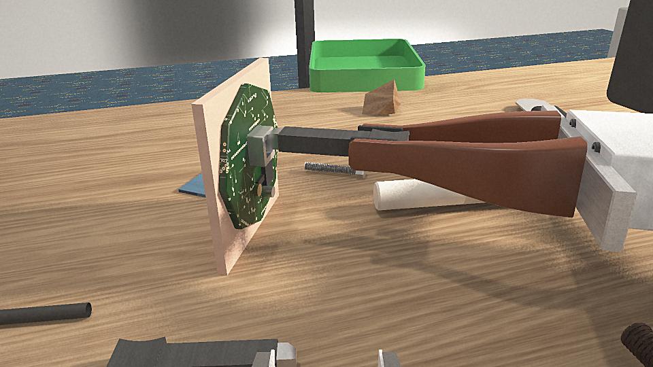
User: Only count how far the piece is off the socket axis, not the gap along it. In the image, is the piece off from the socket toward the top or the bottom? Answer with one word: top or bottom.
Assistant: top

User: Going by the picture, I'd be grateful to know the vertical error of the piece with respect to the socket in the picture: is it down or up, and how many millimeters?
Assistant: Up, 3.6 mm

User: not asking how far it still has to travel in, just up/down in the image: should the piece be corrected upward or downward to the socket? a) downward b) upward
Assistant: a
